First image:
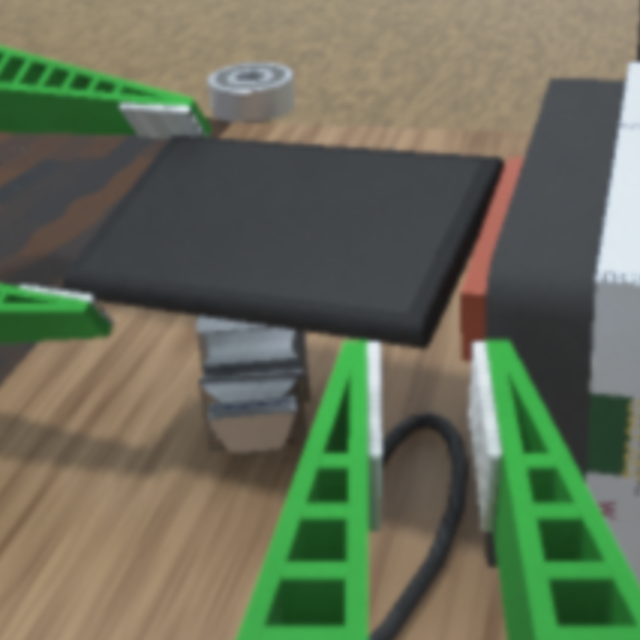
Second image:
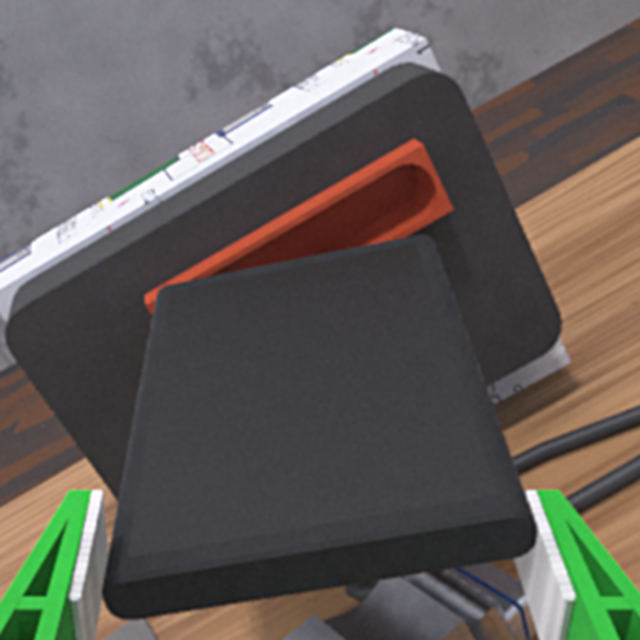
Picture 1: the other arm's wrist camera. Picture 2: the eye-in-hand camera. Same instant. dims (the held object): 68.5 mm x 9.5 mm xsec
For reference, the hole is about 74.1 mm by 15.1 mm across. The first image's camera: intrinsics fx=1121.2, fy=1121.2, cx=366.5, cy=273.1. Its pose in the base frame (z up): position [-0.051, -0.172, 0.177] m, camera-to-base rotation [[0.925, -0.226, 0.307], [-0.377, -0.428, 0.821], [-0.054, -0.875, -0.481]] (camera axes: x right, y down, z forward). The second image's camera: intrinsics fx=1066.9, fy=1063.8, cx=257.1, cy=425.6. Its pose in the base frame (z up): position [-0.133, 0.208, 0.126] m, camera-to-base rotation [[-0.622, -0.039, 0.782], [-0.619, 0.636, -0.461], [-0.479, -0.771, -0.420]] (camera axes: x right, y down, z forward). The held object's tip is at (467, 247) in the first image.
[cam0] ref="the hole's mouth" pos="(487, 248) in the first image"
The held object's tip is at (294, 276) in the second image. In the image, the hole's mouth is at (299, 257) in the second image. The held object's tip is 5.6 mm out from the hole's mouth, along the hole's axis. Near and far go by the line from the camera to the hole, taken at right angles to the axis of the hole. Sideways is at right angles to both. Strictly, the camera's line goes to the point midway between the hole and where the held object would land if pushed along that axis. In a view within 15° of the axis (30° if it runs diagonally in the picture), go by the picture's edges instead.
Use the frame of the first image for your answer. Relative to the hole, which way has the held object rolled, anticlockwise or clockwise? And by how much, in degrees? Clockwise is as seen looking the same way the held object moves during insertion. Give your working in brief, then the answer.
Across its tip, its midline runs from (465, 236) to (470, 258)
Matched to the hole, that would run from (466, 233) to (468, 261)
So it's rolled about 16° clockwise
Final answer: Clockwise, 16 deg
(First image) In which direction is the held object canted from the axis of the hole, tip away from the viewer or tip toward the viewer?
Toward
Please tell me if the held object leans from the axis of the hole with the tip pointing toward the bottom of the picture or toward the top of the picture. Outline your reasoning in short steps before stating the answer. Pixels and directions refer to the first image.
Tip at (467, 247)
50 mm back along its center line: (299, 230)
If it were straight, that would be at (285, 235)
The difference has a component of 6.0 px toward the top of the picture
At about 3.64 px/mm, that's 6.0 / 3.64 = 1.6 mm
Its tail end leans asin(1.6 / 50) = 2° that way, so its tip points toward the bottom of the picture
Final answer: Down
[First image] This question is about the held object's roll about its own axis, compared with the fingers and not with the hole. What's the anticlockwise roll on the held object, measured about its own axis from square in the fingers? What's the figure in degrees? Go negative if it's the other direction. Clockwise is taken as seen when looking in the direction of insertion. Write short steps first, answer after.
Across its tip, its midline runs from (465, 236) to (470, 258)
Square in the fingers, that would run from (464, 238) to (471, 256)
So it's rolled about 12° anticlockwise
Final answer: 12
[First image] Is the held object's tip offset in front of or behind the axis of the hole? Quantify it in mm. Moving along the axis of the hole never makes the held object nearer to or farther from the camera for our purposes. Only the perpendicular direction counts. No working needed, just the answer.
Behind, 3.8 mm
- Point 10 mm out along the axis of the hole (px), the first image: (448, 246)
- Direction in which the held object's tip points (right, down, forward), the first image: [0.90, 0.11, -0.42]
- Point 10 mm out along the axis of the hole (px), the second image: (306, 268)
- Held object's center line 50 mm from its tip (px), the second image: (302, 379)
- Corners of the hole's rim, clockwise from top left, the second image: (154, 306), (419, 153), (445, 207), (185, 355)
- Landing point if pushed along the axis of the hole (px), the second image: (291, 270)
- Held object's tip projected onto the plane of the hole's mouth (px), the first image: (489, 249)
